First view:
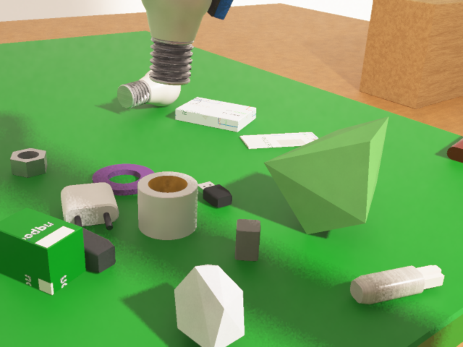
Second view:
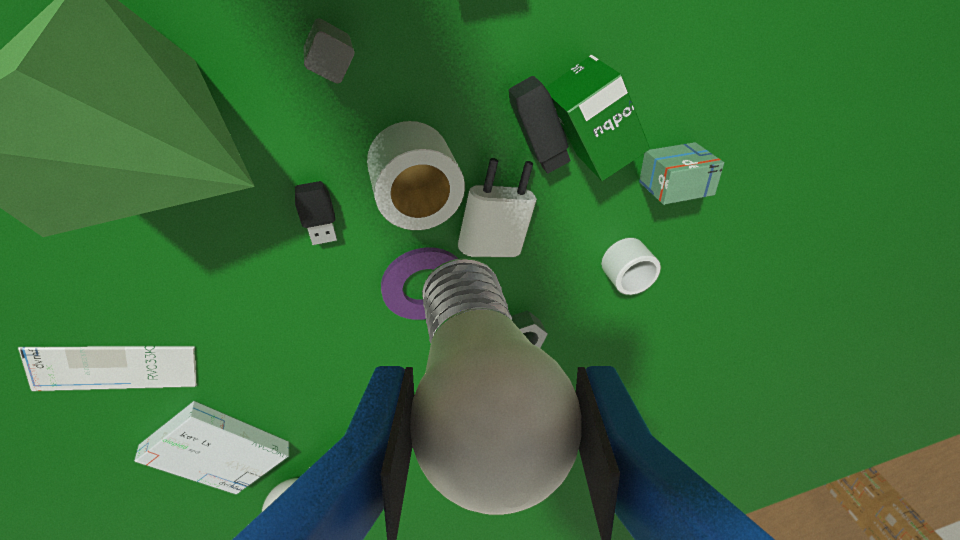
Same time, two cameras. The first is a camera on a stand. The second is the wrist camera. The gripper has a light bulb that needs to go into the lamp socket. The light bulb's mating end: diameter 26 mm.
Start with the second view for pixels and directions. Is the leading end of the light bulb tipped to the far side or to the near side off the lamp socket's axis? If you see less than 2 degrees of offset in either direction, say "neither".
neither

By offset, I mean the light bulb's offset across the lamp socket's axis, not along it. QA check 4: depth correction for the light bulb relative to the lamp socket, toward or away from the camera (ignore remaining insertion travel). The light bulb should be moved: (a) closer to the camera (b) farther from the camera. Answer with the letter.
b
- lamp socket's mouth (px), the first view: (167, 183)
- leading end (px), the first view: (169, 80)
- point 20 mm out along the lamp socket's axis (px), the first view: (167, 156)
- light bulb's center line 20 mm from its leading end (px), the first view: (172, 47)
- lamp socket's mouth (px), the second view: (420, 192)
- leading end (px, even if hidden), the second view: (459, 287)
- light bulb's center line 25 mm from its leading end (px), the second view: (474, 340)
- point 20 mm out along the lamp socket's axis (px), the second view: (429, 215)
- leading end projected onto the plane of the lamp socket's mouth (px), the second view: (420, 186)
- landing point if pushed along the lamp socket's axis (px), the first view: (169, 185)
